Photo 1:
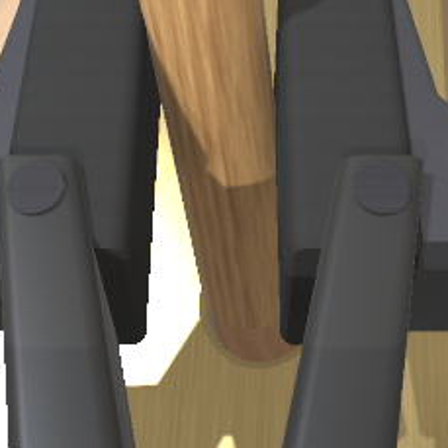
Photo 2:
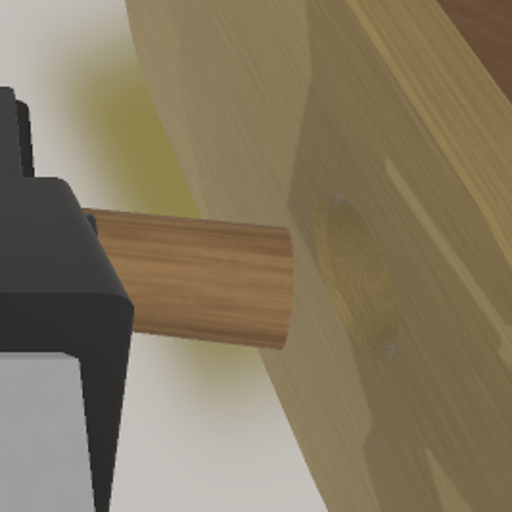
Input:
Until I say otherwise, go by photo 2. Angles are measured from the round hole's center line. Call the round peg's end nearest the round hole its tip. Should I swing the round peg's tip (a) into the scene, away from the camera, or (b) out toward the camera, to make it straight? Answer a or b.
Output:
a
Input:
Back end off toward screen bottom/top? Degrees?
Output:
Toward screen top, 20°
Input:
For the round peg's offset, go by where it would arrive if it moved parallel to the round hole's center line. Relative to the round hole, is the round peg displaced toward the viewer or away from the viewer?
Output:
Away from the viewer
